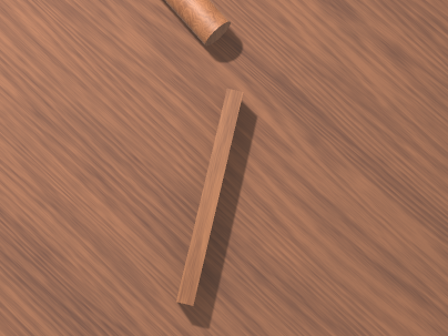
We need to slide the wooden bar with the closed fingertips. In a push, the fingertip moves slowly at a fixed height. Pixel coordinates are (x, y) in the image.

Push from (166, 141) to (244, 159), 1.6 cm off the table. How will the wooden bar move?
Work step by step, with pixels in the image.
In the image, it goes mostly right.
The center of mass is at (210, 196).
The push's line passes above the center of mass.
Pushing right, above the center of mass, turns it clockwise.
Answer: It slides, and turns clockwise by about 30° (seen from above).
